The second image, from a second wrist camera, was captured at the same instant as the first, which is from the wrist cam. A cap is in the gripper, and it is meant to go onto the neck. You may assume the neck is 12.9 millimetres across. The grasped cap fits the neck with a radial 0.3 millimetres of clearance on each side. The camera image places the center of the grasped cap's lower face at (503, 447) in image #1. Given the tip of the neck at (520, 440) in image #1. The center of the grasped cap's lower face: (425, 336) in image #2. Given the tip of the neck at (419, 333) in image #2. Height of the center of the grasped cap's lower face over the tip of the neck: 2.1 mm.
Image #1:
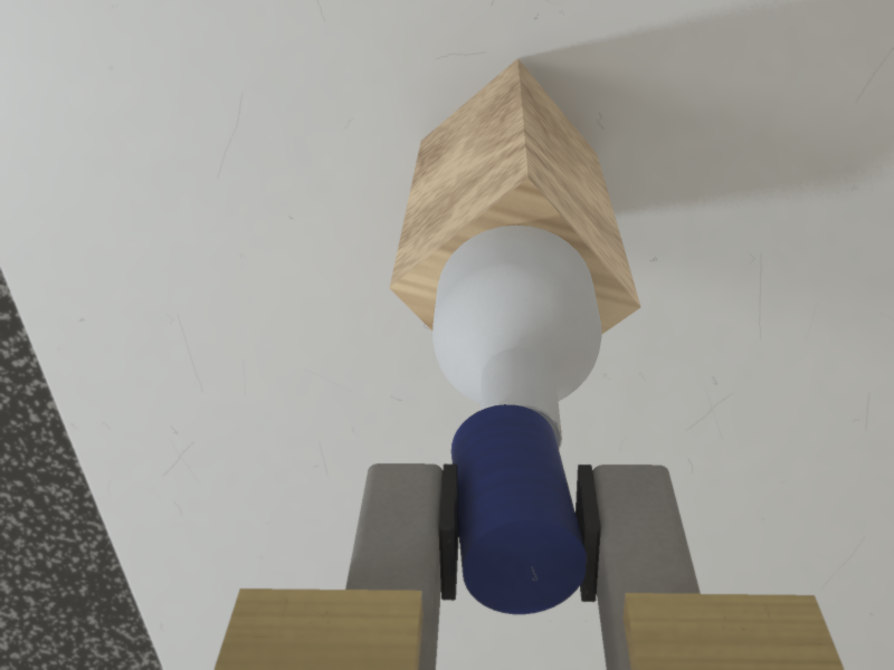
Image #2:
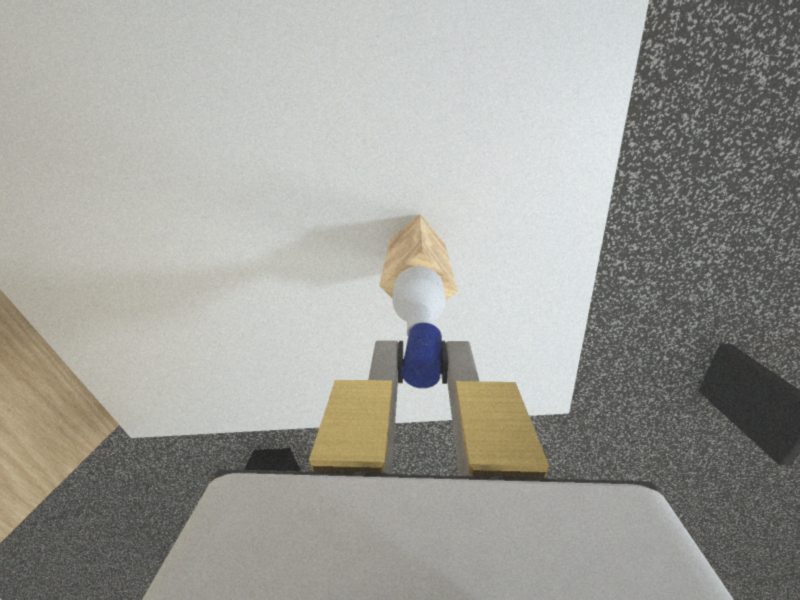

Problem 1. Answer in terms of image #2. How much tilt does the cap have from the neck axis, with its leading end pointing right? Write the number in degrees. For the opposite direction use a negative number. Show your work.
Leading end at (425, 336)
20 mm back along its center line: (422, 363)
If it were straight, that would be at (426, 363)
The difference has a component of 4.4 px left
At about 2.29 px/mm, that's 4.4 / 2.29 = 1.9 mm
Its back end leans asin(1.9 / 20) = 5° that way, so its leading end points right
=> +5
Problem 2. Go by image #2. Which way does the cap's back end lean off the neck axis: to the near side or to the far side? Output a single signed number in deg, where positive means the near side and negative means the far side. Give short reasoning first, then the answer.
Leading end at (425, 336)
20 mm back along its center line: (422, 363)
If it were straight, that would be at (426, 363)
The difference has a component of 0.0 px to the near side
At about 1.76 px/mm, that's 0.0 / 1.76 = 0.0 mm
Its back end leans asin(0.0 / 20) = 0° that way
=> 0
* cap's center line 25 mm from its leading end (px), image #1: (523, 558)
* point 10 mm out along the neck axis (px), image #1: (522, 479)
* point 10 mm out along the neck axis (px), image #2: (419, 345)
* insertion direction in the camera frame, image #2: [0.04, -0.49, 0.87]
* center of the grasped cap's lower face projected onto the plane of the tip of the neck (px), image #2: (424, 333)
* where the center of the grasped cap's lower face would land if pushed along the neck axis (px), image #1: (503, 439)
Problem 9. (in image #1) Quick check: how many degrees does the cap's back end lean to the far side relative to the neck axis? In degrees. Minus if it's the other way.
0
